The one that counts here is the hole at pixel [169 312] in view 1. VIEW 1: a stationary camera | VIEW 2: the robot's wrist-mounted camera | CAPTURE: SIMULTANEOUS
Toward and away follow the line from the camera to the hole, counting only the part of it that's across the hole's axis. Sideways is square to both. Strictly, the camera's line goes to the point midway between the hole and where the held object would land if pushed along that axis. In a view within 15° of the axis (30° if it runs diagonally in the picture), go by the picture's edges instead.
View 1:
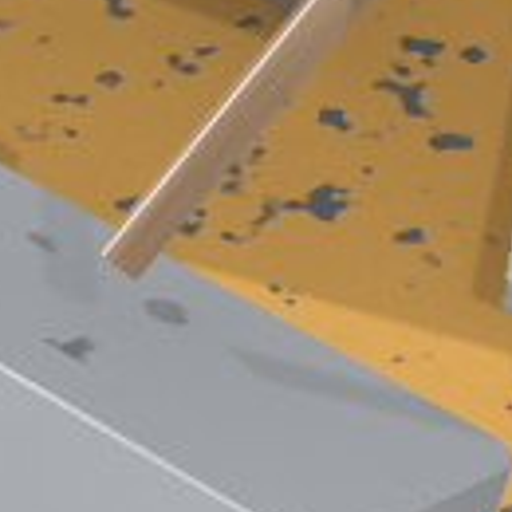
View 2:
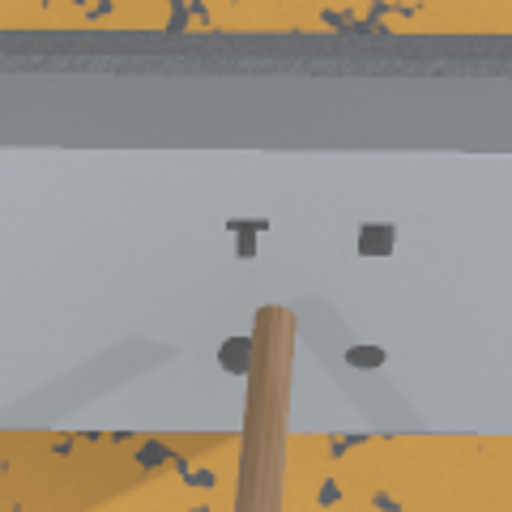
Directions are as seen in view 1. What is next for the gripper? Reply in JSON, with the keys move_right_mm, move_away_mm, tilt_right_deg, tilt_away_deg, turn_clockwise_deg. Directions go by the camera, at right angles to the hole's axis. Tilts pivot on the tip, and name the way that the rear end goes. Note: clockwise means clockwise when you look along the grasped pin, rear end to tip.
{"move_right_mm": 5.3, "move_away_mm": 4.3, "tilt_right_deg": -23, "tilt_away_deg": -21, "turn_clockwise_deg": 0}
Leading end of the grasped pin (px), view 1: (116, 265)
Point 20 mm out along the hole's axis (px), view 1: (234, 100)
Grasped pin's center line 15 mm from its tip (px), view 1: (233, 123)
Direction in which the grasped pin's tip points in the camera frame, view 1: [-0.61, 0.78, 0.17]
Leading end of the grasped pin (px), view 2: (275, 318)
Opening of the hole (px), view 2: (239, 355)
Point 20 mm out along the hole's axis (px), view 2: (269, 450)
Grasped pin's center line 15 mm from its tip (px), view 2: (263, 446)
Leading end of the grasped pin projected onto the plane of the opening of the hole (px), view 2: (267, 298)
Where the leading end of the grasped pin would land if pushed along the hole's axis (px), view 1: (101, 315)
